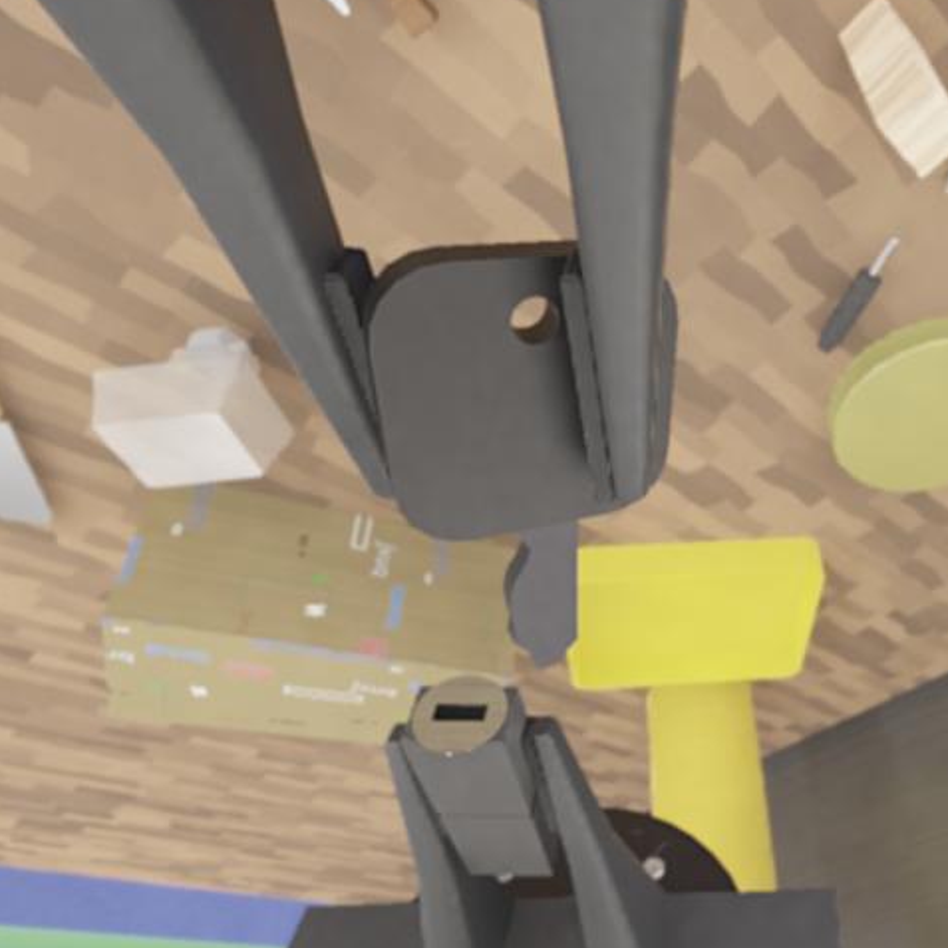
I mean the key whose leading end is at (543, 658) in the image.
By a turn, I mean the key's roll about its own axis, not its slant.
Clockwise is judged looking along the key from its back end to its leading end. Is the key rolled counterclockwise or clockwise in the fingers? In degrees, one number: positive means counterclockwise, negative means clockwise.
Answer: +29
